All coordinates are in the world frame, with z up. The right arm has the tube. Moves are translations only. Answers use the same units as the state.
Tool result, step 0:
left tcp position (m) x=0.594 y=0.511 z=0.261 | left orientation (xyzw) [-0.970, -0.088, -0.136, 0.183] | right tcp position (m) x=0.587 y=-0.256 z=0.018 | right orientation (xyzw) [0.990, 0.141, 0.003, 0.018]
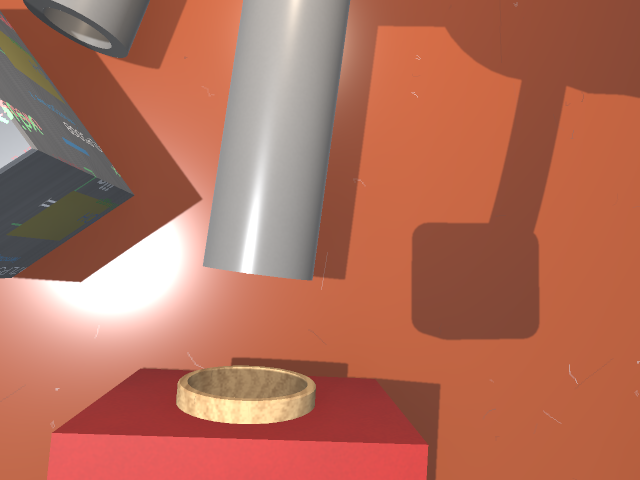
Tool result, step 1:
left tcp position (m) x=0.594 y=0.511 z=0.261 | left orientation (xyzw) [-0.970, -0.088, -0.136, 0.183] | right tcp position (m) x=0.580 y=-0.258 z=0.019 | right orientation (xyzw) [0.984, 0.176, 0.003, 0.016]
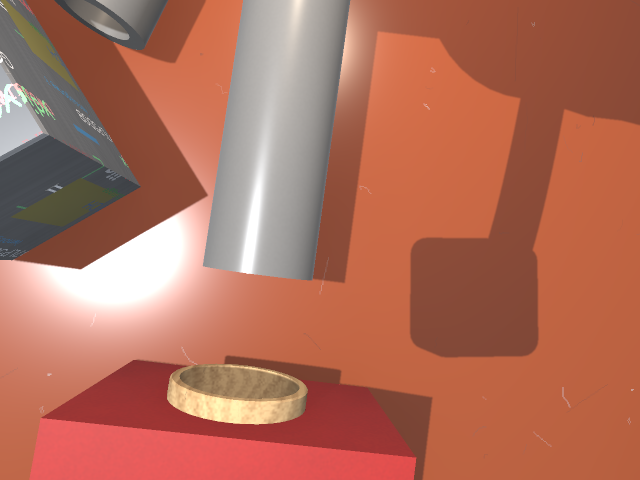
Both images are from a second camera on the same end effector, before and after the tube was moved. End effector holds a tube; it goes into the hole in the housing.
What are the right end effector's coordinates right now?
x=0.580 y=-0.258 z=0.019
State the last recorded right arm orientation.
[0.984, 0.176, 0.003, 0.016]
